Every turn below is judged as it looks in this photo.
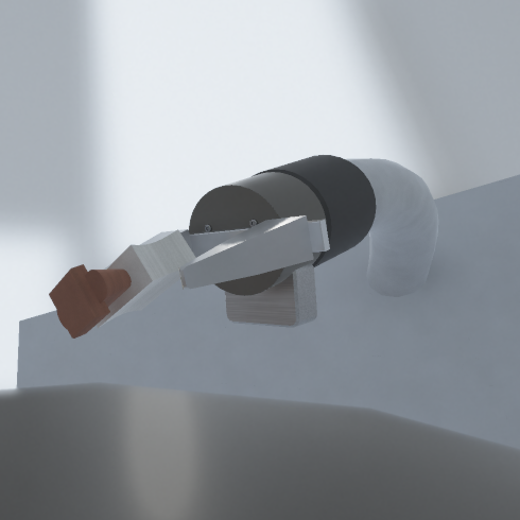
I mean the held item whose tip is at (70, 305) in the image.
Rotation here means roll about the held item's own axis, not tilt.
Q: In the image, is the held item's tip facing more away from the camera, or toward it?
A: Toward
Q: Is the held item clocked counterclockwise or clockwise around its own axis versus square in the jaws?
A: Counterclockwise
